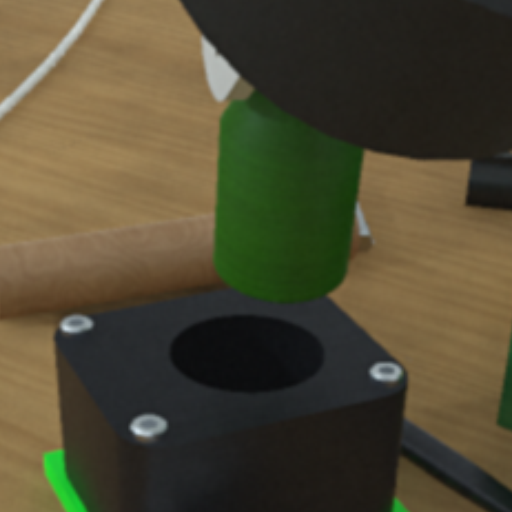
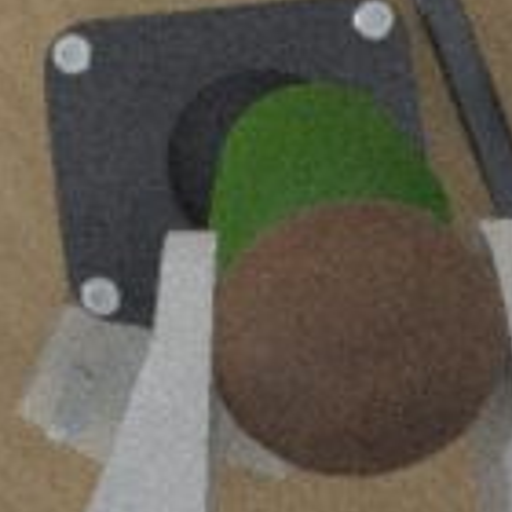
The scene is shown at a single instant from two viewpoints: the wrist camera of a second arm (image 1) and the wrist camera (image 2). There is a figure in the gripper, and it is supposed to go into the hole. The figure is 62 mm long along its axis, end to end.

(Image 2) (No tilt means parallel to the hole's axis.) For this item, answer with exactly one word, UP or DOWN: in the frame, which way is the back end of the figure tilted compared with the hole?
DOWN

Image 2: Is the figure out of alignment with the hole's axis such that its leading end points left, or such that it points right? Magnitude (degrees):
Right, 1 degree
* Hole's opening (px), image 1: (247, 351)
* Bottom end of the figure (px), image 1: (280, 263)
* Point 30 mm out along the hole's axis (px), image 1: (250, 207)
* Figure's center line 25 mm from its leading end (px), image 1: (291, 144)
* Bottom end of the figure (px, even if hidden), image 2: (313, 172)
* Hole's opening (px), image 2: (263, 163)
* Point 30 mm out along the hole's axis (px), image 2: (268, 188)
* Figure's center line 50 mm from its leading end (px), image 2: (356, 336)
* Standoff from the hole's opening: 17.8 mm
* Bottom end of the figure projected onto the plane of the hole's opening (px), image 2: (304, 160)
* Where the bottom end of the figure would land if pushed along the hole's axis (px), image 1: (277, 346)
